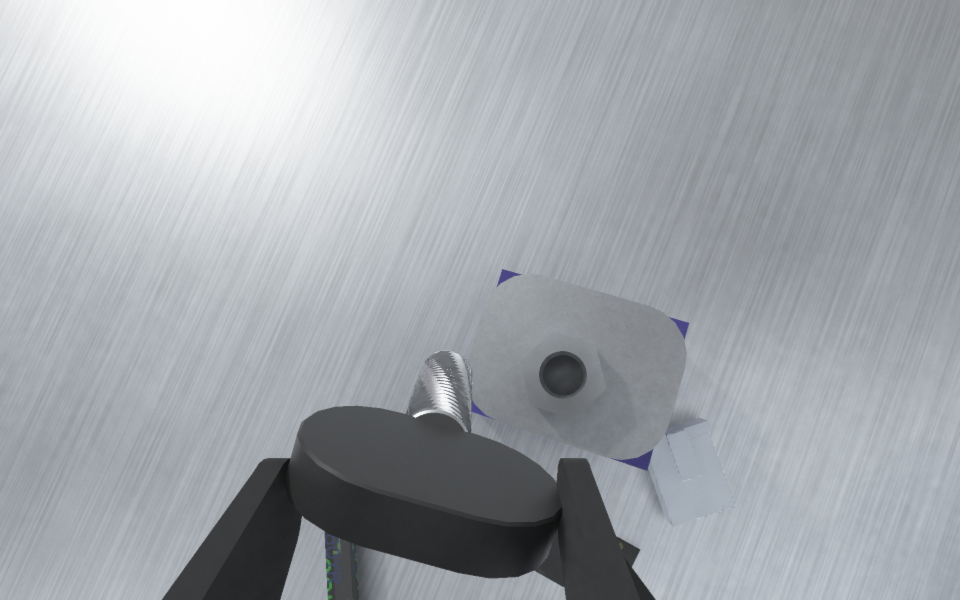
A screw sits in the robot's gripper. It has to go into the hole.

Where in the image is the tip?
(446, 374)
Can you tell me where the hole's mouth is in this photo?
(562, 374)
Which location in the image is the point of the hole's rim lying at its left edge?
(539, 374)
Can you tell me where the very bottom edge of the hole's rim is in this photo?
(563, 398)
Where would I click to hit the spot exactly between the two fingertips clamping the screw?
(429, 477)
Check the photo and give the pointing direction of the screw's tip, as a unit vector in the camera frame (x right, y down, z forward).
[-0.01, -0.15, 0.99]
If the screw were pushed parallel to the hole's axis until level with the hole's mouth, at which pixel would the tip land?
(465, 374)
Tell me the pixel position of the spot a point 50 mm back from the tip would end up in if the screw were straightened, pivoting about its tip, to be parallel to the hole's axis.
(351, 372)
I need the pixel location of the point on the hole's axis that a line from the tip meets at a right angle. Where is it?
(562, 374)
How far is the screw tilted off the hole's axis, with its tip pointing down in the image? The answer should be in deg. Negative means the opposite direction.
-16
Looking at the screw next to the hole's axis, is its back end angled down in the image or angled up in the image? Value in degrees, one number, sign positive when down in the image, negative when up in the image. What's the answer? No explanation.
16
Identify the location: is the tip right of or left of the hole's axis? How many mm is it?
left, 21.8 mm
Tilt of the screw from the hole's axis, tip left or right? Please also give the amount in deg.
left, 8°
